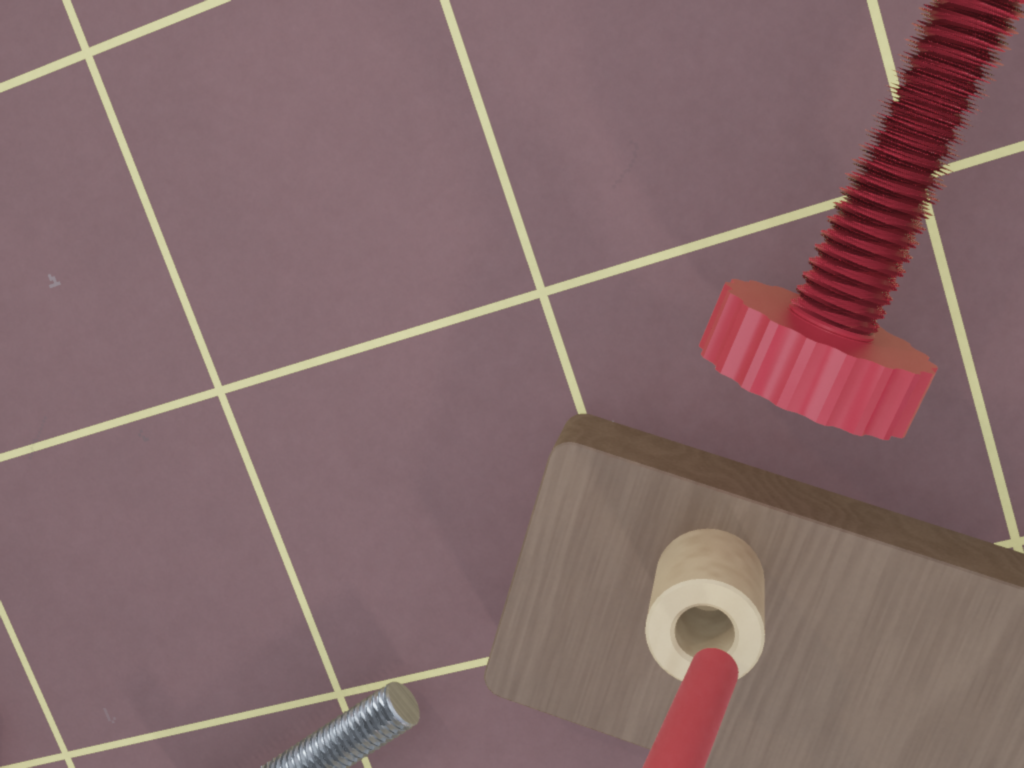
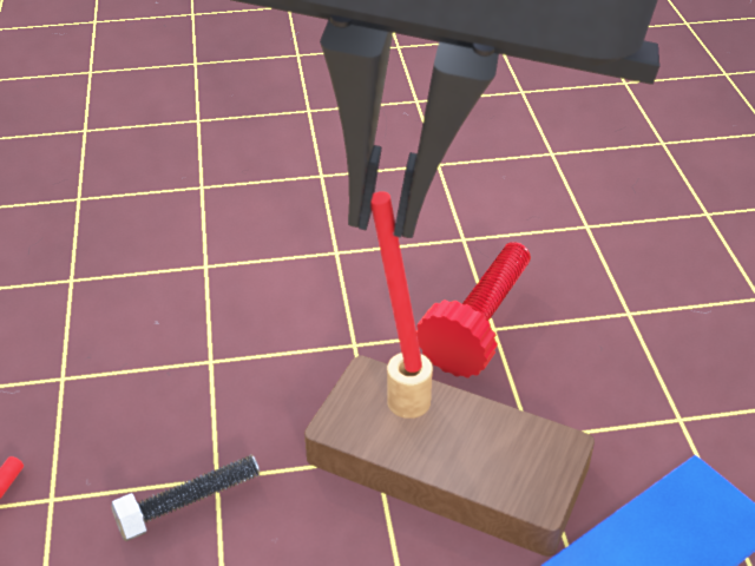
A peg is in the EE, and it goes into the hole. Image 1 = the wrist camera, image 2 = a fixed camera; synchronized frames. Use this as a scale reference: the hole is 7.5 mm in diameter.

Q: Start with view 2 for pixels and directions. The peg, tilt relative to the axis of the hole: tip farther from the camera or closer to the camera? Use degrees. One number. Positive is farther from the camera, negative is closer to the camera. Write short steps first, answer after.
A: Tip at (413, 365)
50 mm back along its center line: (390, 248)
If it were straight, that would be at (417, 248)
The difference has a component of 1.3 px farther from the camera
At about 2.23 px/mm, that's 1.3 / 2.23 = 0.6 mm
Its tail end leans asin(0.6 / 50) = 1° that way, so its tip points closer to the camera
Final answer: -1
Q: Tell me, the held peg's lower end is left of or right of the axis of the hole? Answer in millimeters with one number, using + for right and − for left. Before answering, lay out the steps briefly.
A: Tip at (413, 365), hole at (409, 367)
Gap along the axis ≈ 3.9 mm
Pushed straight in, it lands at (413, 373)
Its miss has a component of 3.5 px right
Scale that way ≈ 3.05 px/mm
Offset = 3.5 / 3.05 = 1.1 mm
Final answer: +1.1
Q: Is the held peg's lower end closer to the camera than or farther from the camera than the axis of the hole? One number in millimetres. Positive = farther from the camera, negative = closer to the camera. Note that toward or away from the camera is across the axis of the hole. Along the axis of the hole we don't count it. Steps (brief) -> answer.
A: View 2: tip at (413, 365), hole at (409, 367)
View 1: tip at (714, 669), hole at (704, 634)
Let g be the gap along the axis, d the offset away from view 2's camera, and s the offset to the right in view 2
s ≈ 1.2 mm
In view 2 it looks 0.6 mm out along the axis: 0.68 g + 0.73 d = 0.6
In view 1 it looks 4.0 mm out along the axis: 0.45 g - 0.88 d - 0.15 s = 4.0
Solving: g = 3.9 mm, d = -2.8 mm
Final answer: -2.8
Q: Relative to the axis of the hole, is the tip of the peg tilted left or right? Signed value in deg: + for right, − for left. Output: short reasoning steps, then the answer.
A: Tip at (413, 365)
50 mm back along its center line: (390, 248)
If it were straight, that would be at (417, 248)
The difference has a component of 27.2 px left
At about 3.42 px/mm, that's 27.2 / 3.42 = 8.0 mm
Its tail end leans asin(8.0 / 50) = 9° that way, so its tip points right
Final answer: +9
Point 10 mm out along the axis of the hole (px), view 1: (700, 673)
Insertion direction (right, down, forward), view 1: [0.19, -0.26, 0.95]
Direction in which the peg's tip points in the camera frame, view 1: [0.34, -0.26, 0.90]
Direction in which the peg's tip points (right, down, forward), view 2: [0.16, 0.74, 0.65]
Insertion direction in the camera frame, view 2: [0.00, 0.74, 0.68]
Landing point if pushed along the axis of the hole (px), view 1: (715, 654)
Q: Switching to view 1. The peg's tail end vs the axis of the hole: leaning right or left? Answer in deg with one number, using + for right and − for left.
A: -9
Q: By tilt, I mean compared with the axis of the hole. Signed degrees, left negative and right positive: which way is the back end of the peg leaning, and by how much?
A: -9°
